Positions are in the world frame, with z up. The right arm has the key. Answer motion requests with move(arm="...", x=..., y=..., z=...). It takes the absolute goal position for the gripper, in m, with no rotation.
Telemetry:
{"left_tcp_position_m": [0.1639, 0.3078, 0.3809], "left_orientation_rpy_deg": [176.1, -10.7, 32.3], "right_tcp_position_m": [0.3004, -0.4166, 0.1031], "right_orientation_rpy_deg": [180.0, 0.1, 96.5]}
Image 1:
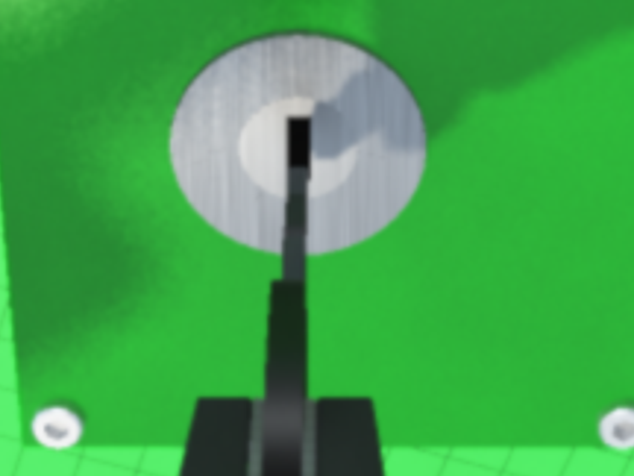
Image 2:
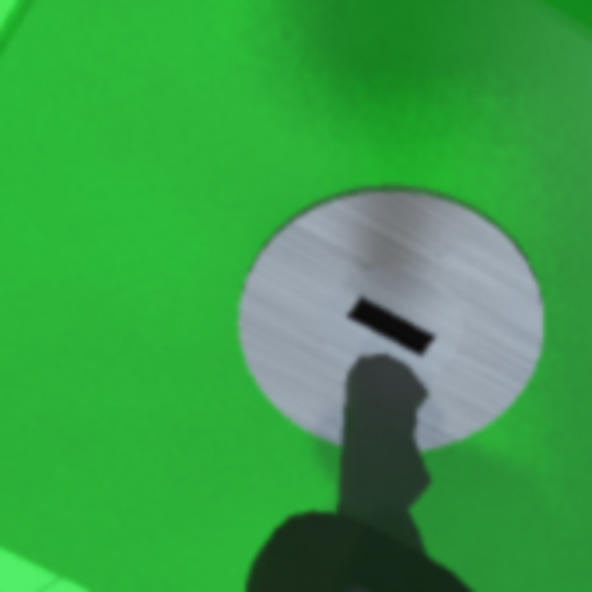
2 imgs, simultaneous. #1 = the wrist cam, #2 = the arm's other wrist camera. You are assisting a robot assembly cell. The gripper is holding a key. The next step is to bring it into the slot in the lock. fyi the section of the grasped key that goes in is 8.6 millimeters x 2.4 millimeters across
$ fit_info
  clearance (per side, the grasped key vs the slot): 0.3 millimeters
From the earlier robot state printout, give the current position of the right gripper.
[0.3004, -0.4166, 0.1031]

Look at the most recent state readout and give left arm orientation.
[176.1, -10.7, 32.3]

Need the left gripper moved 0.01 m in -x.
move(arm="left", x=0.1539, y=0.3078, z=0.3809)
